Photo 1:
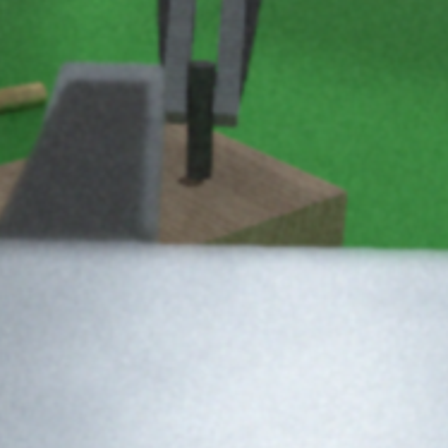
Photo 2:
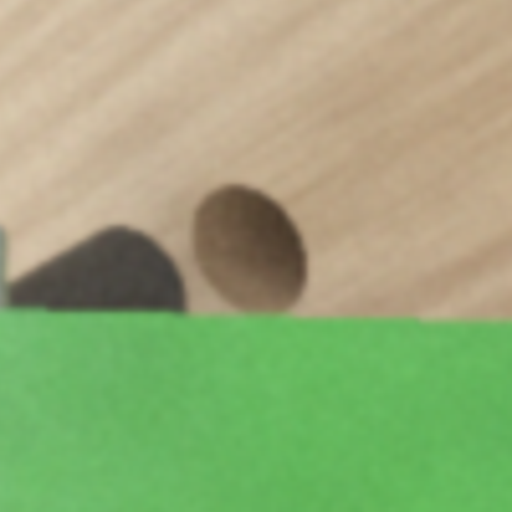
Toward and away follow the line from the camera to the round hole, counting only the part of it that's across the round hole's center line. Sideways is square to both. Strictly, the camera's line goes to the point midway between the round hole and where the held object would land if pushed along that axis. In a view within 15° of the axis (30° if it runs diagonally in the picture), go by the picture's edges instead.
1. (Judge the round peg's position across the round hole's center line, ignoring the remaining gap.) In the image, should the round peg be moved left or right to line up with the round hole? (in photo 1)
Left
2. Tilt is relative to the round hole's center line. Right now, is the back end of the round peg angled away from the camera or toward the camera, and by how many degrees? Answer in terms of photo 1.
Away from the camera, 2 degrees
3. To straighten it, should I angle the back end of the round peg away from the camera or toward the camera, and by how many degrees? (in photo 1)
Toward the camera, 2 degrees
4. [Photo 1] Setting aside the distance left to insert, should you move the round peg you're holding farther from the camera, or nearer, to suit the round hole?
Farther
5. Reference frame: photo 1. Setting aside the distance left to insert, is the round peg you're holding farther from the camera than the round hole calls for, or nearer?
Nearer
